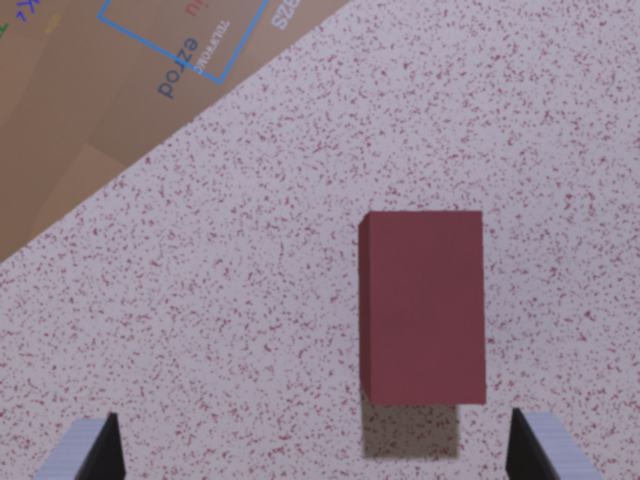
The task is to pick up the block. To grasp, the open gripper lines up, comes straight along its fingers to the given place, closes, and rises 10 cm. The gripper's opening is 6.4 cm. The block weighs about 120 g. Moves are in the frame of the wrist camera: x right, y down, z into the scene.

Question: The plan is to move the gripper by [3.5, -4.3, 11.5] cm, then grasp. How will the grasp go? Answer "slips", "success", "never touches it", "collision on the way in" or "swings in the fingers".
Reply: success
